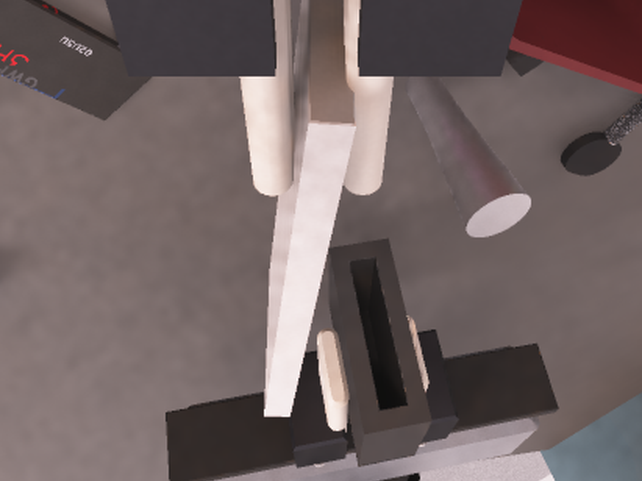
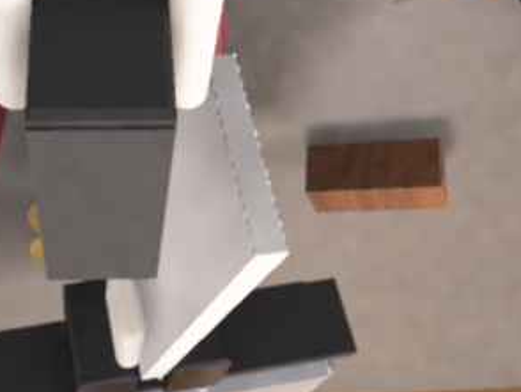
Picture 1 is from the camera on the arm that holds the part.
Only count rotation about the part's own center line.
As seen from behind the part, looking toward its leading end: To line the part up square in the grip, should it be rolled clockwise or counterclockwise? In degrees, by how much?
0°
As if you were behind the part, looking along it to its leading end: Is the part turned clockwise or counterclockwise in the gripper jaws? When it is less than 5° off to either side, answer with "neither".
neither
